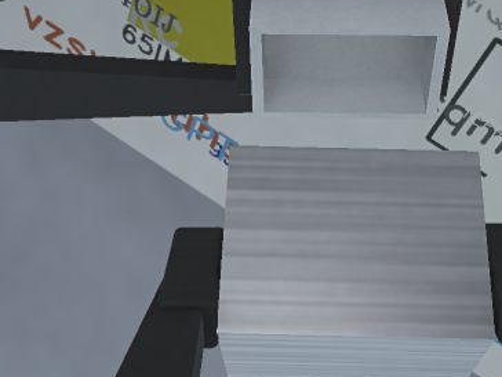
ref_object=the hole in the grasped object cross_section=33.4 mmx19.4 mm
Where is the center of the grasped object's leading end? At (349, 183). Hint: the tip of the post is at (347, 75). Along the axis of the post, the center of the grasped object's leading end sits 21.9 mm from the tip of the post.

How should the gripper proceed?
Swing the grasped object's tail end 2° right and 17° to the near side, pivoting on its leading end. Move the grasped object 4 mm to the near side. Then push it straight on.
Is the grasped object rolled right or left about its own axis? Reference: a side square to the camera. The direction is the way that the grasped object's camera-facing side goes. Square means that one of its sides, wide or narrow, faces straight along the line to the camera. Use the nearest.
Right
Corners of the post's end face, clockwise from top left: (249, 28), (450, 30), (436, 118), (252, 117)
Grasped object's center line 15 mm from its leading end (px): (350, 272)
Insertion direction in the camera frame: [0.01, -0.72, 0.69]
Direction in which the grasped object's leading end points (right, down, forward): [0.02, -0.89, 0.45]
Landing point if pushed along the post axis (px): (345, 95)
